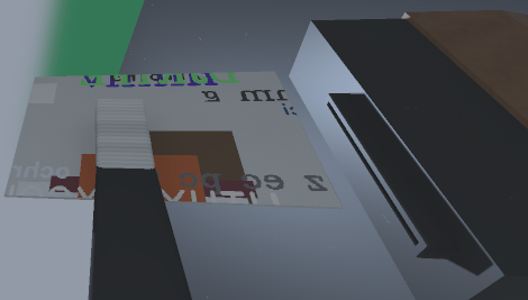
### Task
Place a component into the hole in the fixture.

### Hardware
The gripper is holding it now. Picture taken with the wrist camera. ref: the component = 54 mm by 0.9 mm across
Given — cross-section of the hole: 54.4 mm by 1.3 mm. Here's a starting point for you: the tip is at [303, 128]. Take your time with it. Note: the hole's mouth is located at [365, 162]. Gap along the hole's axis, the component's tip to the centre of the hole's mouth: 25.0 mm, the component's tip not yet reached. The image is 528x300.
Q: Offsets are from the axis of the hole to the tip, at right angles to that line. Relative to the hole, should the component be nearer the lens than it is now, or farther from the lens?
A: Farther

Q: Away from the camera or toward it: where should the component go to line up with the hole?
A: Away from it

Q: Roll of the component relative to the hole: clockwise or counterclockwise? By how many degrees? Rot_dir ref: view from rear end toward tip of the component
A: 2 deg counterclockwise

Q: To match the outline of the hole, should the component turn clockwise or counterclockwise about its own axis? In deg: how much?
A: 2 deg clockwise

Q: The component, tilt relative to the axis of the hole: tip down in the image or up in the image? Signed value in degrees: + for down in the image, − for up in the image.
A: 0

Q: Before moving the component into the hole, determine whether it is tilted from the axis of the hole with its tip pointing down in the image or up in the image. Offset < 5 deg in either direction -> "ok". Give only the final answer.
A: ok
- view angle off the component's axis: 68 deg

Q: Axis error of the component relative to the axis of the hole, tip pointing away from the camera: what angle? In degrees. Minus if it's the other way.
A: -4

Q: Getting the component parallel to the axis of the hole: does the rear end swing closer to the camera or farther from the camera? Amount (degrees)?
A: 4 deg closer
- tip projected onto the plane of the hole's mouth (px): [396, 129]
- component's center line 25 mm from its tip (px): [213, 128]
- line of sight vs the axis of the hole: 59 deg
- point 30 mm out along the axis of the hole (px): [266, 160]

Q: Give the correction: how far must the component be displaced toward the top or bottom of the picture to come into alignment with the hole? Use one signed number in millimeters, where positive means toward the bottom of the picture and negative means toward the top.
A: +10.0 mm
